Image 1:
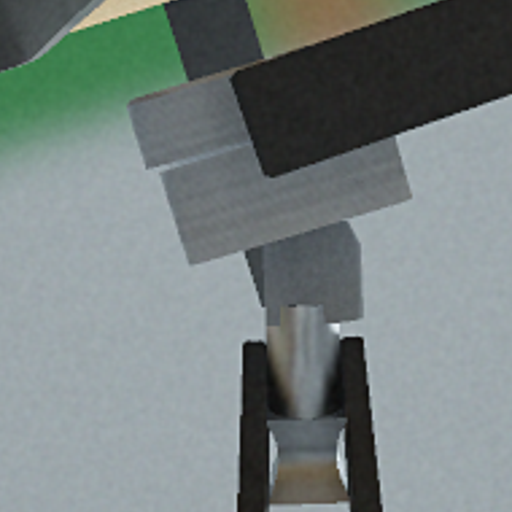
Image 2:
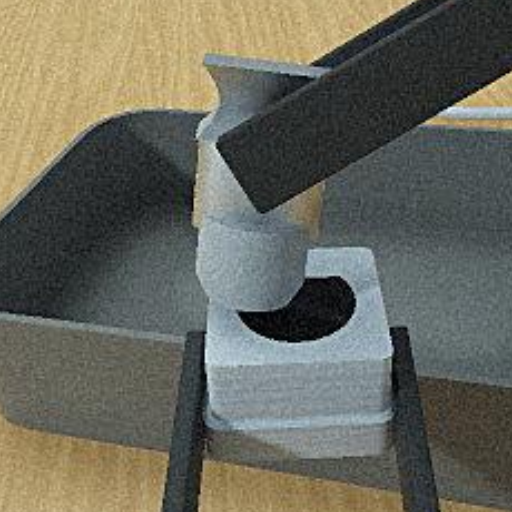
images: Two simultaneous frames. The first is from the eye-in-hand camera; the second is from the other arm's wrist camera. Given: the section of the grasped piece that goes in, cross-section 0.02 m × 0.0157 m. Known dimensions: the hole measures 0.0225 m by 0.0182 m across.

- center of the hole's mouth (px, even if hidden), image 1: (297, 216)
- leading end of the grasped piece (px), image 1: (298, 222)
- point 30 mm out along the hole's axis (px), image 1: (353, 397)
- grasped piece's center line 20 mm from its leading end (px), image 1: (303, 346)
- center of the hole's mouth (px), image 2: (295, 301)
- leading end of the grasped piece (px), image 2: (248, 292)
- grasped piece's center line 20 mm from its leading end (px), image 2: (260, 189)
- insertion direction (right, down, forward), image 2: [0.00, 0.82, 0.57]
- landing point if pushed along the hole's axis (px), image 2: (248, 301)
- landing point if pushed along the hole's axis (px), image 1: (294, 209)
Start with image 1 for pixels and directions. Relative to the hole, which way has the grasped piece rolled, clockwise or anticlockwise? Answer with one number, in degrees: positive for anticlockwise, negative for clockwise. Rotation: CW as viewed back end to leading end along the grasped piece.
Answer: 0
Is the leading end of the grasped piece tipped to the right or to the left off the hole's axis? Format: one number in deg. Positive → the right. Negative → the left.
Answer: 15
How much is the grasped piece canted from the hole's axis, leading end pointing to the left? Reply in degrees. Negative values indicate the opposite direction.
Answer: -15
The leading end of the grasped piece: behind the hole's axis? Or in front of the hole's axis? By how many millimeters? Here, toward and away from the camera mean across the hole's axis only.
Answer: 9 mm behind
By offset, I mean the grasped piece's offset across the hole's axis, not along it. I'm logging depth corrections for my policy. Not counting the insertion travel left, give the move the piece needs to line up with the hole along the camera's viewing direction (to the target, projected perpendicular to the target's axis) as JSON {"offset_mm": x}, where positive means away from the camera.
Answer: {"offset_mm": -9}
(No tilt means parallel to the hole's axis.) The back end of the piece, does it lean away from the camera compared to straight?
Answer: No
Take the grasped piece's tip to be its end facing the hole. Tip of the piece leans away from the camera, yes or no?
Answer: Yes
